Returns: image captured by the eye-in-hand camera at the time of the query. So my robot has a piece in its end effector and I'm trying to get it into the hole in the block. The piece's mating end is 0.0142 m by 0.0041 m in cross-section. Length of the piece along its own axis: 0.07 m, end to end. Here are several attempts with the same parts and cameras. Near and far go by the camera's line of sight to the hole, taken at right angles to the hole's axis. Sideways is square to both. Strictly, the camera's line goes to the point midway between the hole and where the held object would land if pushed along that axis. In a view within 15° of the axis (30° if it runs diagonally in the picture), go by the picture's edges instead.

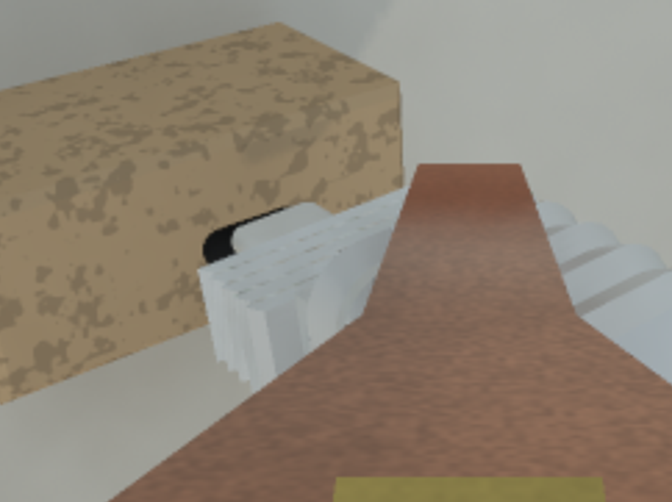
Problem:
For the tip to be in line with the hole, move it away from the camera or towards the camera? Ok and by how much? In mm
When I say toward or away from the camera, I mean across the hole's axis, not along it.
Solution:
3.6 mm away
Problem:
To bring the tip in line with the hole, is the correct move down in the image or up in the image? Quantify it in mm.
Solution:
3.1 mm down
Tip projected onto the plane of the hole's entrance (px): [248, 207]
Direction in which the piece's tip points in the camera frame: [-0.62, -0.36, 0.70]

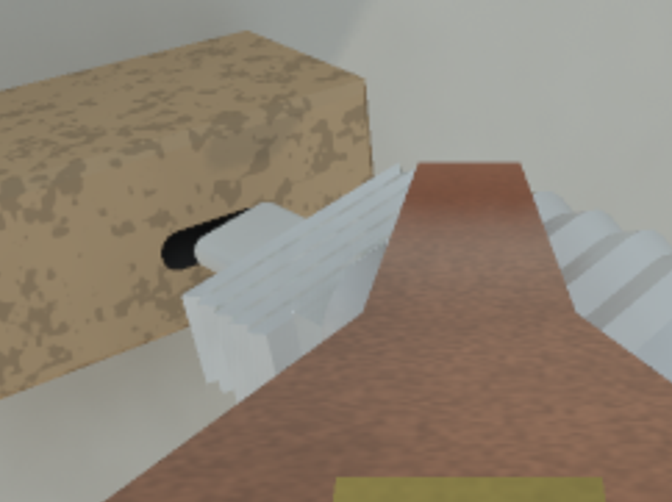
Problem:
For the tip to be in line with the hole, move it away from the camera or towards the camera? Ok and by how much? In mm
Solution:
2.6 mm away
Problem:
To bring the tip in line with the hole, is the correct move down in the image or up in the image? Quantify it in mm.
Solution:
2.5 mm down
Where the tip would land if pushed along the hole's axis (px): [211, 216]
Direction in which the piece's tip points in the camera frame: [-0.74, -0.33, 0.58]

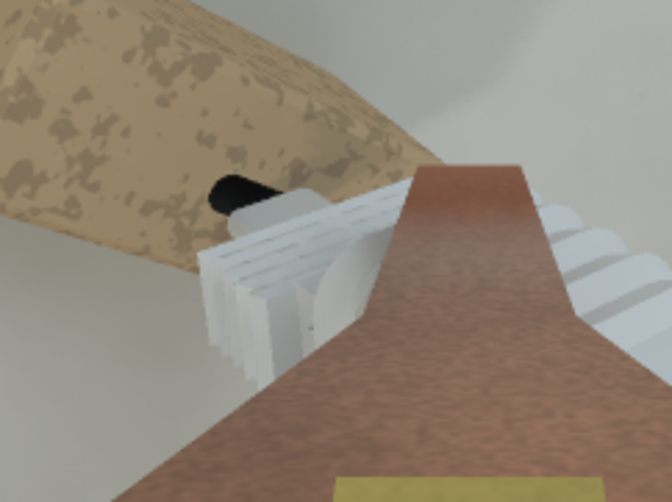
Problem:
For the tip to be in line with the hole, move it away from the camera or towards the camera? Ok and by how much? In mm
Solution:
1.7 mm towards
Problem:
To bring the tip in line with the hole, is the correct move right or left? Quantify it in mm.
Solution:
0.7 mm left
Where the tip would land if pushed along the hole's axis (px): [268, 208]
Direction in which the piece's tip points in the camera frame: [-0.63, -0.41, 0.67]

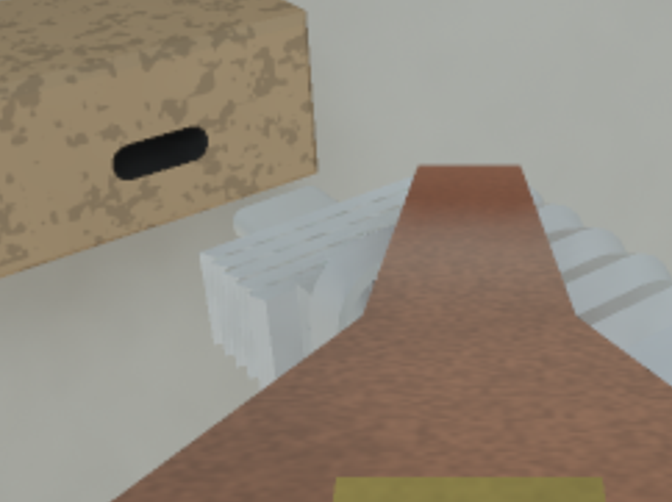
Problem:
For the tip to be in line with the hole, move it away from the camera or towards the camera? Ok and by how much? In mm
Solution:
1.5 mm towards
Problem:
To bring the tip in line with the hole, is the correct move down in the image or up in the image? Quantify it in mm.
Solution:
3.4 mm down
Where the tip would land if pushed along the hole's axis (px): [181, 140]
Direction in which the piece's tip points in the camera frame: [-0.61, -0.41, 0.68]

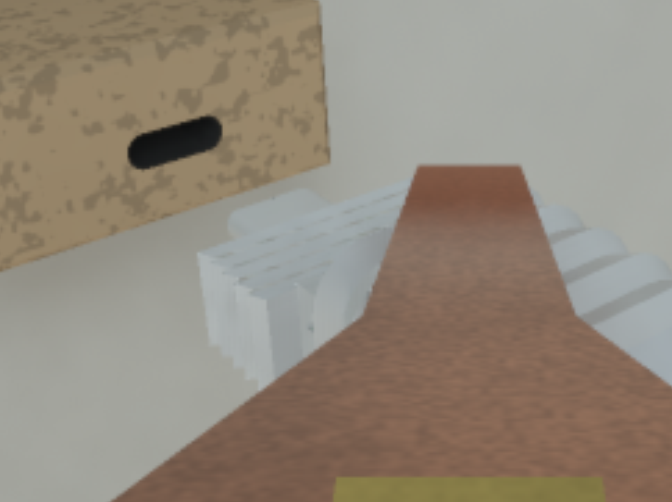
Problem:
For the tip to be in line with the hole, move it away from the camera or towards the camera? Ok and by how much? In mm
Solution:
0.0 mm
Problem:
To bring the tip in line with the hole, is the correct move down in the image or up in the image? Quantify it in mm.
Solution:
0.0 mm
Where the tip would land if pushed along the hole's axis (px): [176, 142]
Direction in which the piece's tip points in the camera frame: [-0.63, -0.41, 0.67]

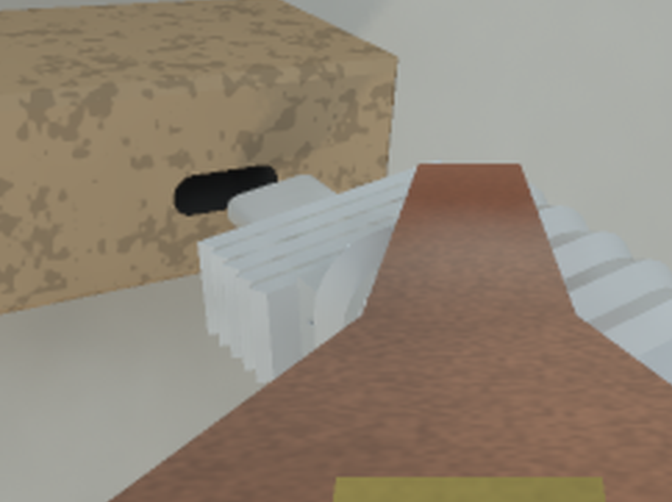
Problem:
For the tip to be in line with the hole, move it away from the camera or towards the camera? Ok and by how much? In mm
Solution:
3.4 mm towards
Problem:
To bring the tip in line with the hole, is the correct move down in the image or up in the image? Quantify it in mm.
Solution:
2.8 mm down
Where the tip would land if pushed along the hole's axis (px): [254, 185]
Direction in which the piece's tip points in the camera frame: [-0.62, -0.44, 0.65]

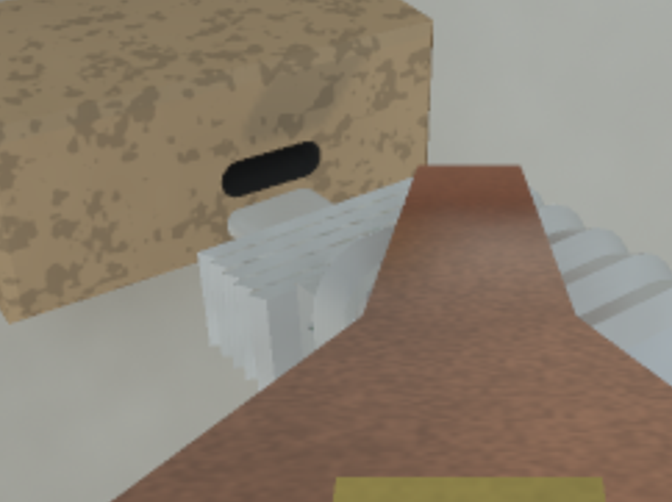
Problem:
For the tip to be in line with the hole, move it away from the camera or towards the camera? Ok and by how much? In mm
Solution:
1.1 mm away
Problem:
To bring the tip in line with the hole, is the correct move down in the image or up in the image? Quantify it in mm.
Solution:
4.5 mm up
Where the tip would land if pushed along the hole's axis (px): [246, 187]
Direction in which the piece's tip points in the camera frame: [-0.63, -0.41, 0.67]

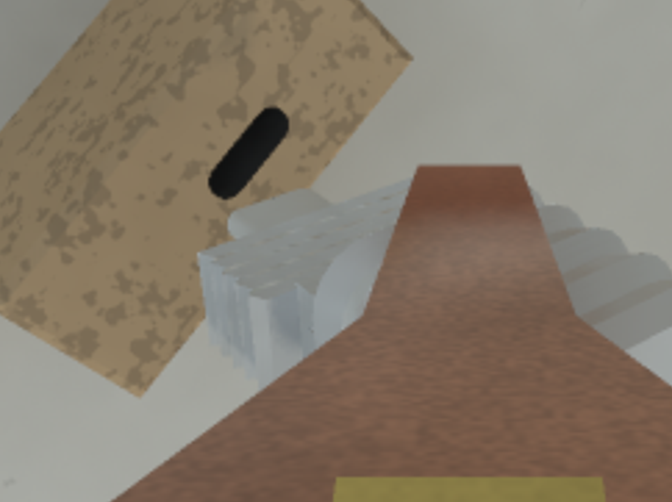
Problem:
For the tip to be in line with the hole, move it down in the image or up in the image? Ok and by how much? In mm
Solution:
3.8 mm up
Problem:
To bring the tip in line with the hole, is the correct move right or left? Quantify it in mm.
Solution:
3.6 mm right
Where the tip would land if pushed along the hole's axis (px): [229, 181]
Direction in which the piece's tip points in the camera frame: [-0.63, -0.41, 0.67]
